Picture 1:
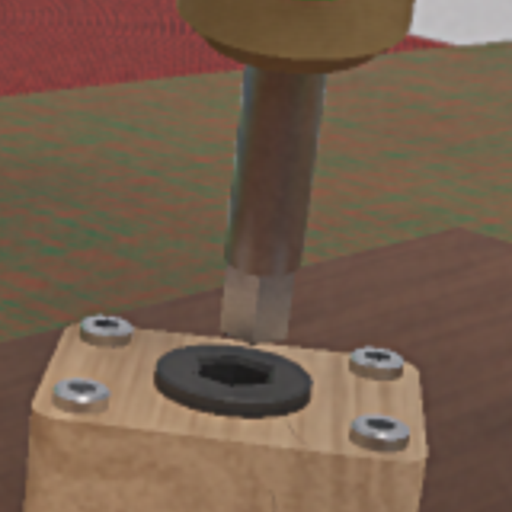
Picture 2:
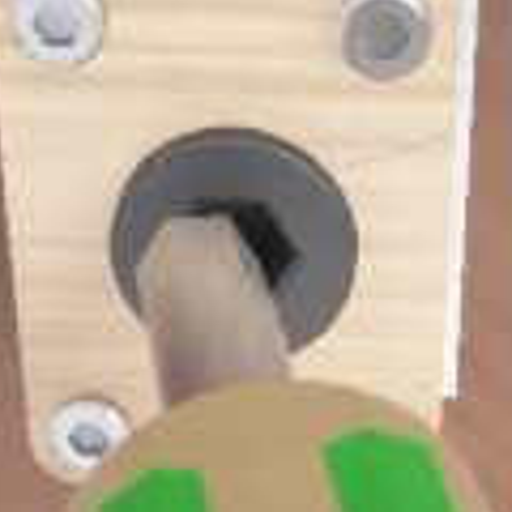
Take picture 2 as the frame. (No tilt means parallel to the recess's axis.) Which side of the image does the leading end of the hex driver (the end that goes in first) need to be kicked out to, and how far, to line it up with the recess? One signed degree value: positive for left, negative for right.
-13°
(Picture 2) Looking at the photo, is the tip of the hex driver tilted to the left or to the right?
To the left.
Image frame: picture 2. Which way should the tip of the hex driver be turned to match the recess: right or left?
Right
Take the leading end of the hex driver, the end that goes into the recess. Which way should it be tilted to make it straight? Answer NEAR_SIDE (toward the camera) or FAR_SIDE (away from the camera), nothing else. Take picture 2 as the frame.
NEAR_SIDE
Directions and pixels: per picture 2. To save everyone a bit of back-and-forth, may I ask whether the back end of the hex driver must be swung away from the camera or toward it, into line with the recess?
Away
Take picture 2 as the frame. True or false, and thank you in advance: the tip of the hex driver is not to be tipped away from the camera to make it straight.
True
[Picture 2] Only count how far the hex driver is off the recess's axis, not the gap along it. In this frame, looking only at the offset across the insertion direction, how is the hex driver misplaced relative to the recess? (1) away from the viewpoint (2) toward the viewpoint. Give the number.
2
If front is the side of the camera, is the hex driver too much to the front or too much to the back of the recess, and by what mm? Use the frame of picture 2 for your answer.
Too much to the front, 1 mm.
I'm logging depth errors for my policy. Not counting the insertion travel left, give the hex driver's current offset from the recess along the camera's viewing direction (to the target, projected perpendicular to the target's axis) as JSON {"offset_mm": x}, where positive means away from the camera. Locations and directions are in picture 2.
{"offset_mm": -1}
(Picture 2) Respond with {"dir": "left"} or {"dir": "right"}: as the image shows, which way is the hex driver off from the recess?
{"dir": "left"}
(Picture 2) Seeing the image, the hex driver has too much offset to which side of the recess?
The left
